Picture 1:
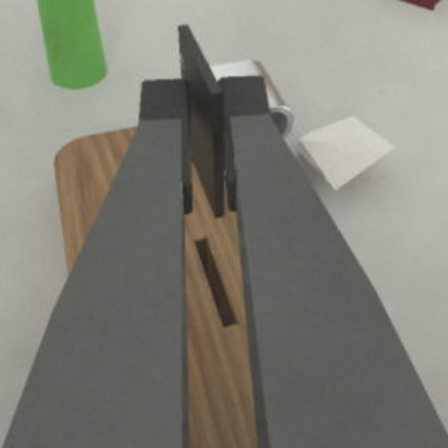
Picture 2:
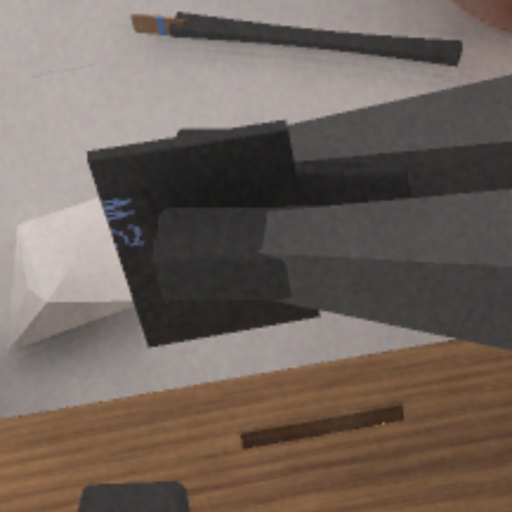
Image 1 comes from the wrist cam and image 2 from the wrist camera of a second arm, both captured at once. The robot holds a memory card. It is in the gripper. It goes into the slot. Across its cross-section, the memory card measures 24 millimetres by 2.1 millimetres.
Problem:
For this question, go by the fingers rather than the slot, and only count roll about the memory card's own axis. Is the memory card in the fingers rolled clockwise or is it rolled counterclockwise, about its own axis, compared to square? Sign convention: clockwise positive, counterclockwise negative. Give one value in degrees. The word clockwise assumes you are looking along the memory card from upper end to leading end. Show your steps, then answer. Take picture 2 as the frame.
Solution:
Across its leading end, its midline runs from (147, 343) to (319, 312)
Square in the fingers, that would run from (148, 328) to (320, 327)
So it's rolled about 14° counterclockwise
Answer: -14

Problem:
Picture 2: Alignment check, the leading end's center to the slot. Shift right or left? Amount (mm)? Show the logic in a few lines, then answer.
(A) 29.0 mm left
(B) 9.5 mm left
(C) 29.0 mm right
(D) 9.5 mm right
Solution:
Leading end at (234, 328), slot at (322, 425)
Gap along the axis ≈ 22.5 mm
Pushed straight in, it lands at (260, 431)
Its miss has a component of 62.6 px left
Scale that way ≈ 6.58 px/mm
Offset = 62.6 / 6.58 = 9.5 mm
Answer: D
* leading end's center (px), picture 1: (204, 179)
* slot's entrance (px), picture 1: (214, 278)
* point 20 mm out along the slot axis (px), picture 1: (212, 219)
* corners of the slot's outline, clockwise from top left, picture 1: (194, 239), (206, 236), (237, 322), (223, 326)
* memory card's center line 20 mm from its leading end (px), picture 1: (200, 106)
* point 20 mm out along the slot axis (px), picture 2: (305, 333)
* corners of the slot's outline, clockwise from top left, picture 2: (239, 432), (400, 403), (404, 418), (242, 447)
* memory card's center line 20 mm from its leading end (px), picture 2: (207, 216)
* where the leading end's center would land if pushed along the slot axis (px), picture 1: (207, 246)

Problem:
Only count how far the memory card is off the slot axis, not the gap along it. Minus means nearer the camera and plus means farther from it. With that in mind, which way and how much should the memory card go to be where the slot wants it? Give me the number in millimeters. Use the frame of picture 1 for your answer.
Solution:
-9.5 mm

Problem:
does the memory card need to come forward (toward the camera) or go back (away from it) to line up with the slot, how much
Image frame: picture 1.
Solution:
forward, 9.5 mm

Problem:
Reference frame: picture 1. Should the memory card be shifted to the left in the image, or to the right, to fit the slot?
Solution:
It should be shifted to the right.

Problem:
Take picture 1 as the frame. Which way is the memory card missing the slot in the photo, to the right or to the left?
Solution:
It's missing it to the left.
